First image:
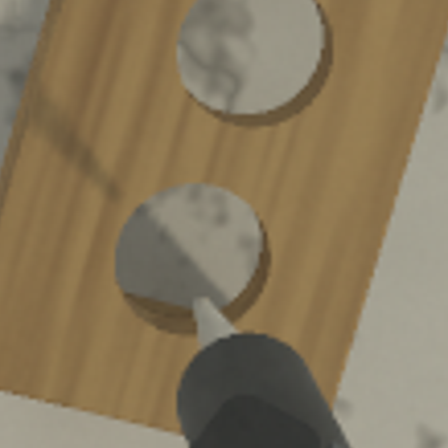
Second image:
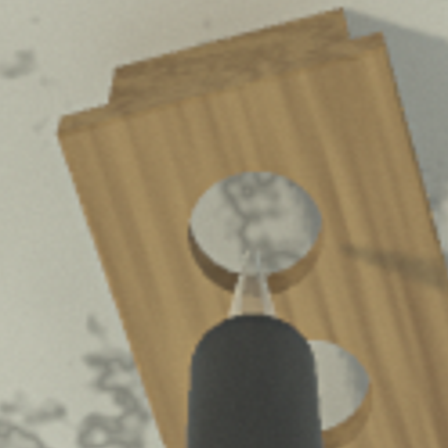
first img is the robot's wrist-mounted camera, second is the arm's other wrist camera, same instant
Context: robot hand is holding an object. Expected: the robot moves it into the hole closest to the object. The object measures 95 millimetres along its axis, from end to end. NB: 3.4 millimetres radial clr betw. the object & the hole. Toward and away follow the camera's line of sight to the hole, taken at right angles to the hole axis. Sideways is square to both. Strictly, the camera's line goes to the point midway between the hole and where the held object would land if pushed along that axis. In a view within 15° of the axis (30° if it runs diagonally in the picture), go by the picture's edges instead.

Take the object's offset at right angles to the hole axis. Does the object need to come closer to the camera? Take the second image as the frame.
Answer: No.
